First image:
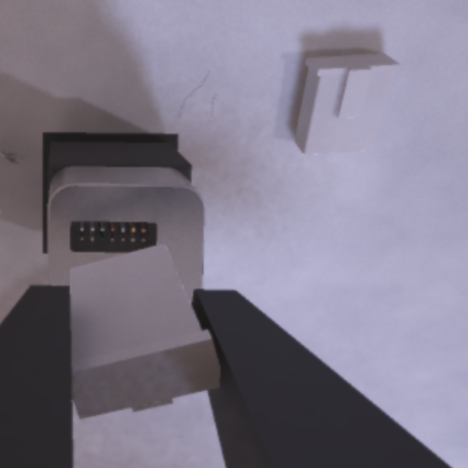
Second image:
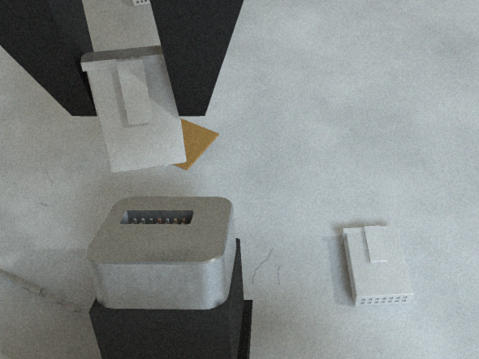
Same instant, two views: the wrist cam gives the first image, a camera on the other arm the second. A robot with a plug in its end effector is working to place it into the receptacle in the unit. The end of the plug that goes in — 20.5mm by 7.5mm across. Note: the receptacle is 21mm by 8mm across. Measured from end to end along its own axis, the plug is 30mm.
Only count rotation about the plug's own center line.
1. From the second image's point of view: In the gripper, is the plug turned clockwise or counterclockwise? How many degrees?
counterclockwise, 18°

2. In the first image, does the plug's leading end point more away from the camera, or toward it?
away
